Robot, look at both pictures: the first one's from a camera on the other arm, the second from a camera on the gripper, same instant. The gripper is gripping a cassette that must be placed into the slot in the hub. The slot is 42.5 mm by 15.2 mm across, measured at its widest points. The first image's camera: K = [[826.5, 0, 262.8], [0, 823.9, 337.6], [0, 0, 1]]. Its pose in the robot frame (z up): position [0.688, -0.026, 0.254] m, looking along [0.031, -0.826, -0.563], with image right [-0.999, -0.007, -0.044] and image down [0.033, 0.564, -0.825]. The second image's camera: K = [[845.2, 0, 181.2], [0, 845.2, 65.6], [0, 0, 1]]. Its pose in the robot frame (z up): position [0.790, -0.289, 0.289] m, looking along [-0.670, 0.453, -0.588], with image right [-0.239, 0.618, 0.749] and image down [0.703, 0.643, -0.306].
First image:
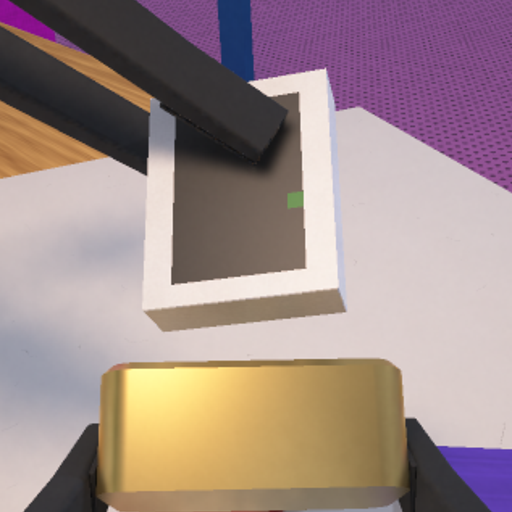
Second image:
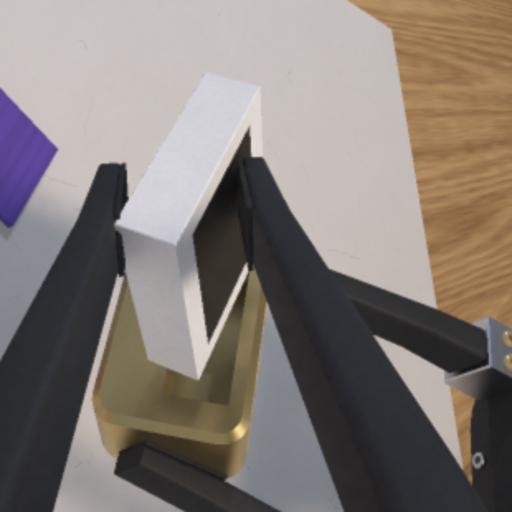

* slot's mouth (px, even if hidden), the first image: (257, 375)
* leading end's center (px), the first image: (245, 311)
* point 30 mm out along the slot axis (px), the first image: (254, 235)
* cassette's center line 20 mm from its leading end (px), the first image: (244, 223)
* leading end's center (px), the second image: (209, 294)
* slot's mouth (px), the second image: (210, 313)
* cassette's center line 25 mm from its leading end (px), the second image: (201, 231)
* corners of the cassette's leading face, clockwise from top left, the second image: (219, 218), (265, 234), (198, 381), (148, 360)
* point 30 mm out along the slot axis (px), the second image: (210, 245)
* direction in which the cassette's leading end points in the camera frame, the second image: [0.09, 0.70, 0.70]
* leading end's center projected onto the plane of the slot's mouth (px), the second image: (210, 321)
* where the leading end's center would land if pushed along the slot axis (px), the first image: (246, 375)

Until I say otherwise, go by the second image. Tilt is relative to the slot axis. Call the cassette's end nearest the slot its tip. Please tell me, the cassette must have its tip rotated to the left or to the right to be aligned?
To the left.

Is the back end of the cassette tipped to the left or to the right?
left

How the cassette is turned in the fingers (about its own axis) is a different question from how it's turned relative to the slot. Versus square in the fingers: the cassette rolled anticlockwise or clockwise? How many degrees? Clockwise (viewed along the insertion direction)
27° clockwise

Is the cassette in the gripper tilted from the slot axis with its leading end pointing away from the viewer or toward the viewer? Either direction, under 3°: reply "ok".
ok

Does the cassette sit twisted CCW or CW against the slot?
It sits twisted 14° CW.

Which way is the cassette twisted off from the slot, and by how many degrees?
Clockwise, 14°

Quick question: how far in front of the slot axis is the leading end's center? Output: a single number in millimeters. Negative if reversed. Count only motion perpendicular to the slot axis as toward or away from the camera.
2.2

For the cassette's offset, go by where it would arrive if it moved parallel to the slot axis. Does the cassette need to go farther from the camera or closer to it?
Farther from the camera, by 2.2 mm.
